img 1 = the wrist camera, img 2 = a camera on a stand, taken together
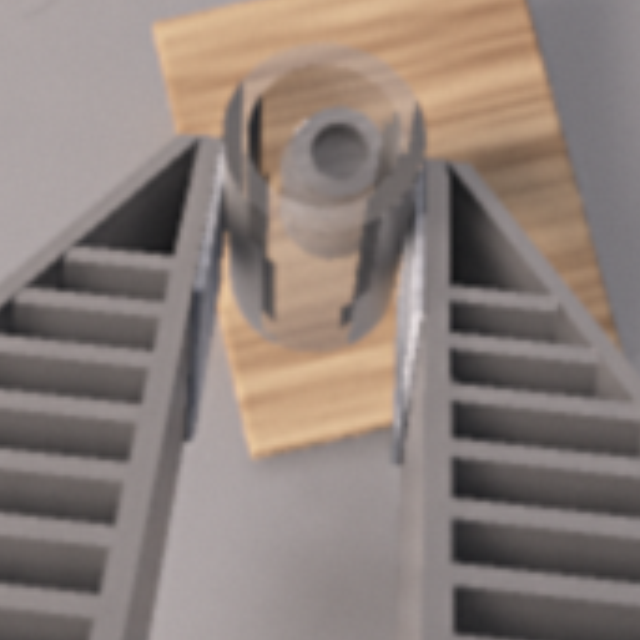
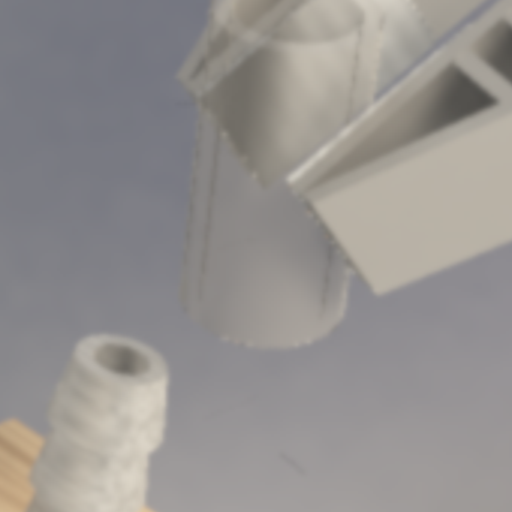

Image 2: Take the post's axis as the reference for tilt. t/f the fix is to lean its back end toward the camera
false
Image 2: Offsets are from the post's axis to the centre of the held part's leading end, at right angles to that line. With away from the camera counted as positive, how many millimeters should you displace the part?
-7 mm
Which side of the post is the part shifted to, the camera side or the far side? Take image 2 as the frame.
The far side, 7 mm.
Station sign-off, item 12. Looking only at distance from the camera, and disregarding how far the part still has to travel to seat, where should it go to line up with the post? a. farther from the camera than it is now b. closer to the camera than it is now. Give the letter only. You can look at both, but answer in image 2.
b
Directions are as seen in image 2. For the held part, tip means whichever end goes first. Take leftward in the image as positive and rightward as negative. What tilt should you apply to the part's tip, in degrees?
8°
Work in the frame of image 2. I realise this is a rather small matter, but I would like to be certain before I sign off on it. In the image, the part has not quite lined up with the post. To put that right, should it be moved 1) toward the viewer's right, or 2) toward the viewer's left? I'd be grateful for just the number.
2
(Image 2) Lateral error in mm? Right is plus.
10 mm
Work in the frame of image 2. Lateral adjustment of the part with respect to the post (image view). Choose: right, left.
Left
